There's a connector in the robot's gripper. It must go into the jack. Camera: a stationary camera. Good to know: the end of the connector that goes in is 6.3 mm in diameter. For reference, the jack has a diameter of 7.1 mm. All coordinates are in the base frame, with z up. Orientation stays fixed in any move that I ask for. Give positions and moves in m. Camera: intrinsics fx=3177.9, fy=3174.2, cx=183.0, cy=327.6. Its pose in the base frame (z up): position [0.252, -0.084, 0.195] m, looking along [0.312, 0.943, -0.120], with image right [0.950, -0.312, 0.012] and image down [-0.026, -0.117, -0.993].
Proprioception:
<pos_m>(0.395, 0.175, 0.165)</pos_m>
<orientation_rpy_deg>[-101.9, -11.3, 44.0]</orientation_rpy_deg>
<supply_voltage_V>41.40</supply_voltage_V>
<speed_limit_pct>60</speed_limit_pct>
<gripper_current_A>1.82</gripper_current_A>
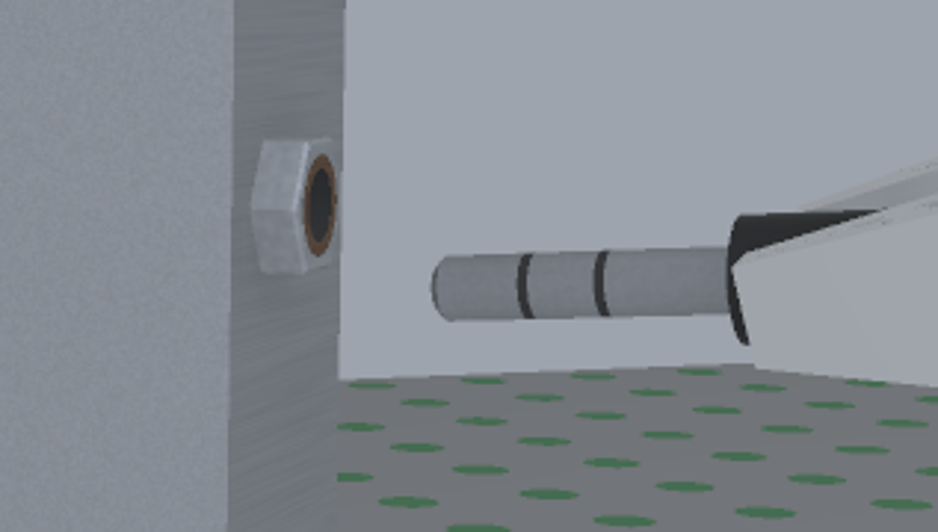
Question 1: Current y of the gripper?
0.175 m
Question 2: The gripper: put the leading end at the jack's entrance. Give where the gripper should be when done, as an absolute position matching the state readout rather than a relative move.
(0.384, 0.178, 0.173)
